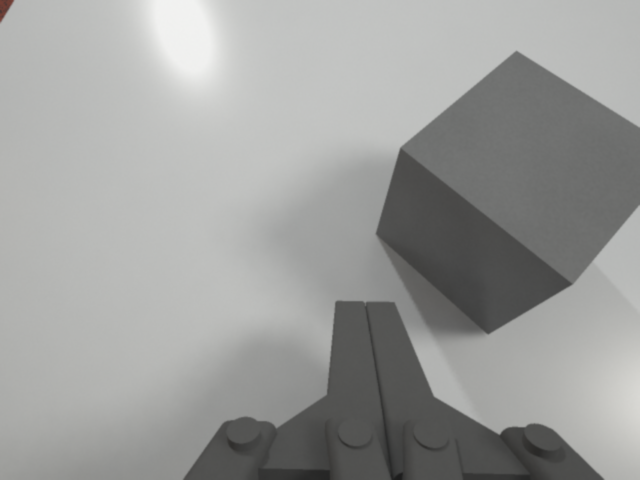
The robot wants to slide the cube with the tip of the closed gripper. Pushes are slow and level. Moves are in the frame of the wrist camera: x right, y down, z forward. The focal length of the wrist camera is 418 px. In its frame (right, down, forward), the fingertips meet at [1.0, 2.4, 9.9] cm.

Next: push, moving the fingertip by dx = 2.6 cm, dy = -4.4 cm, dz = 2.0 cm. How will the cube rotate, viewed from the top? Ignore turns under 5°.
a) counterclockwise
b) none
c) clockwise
c

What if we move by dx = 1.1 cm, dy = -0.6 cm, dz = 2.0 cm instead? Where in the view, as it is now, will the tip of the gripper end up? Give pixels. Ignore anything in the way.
[395, 303]

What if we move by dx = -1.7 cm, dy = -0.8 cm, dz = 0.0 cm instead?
[289, 305]

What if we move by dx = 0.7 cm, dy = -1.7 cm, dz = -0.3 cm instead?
[392, 270]
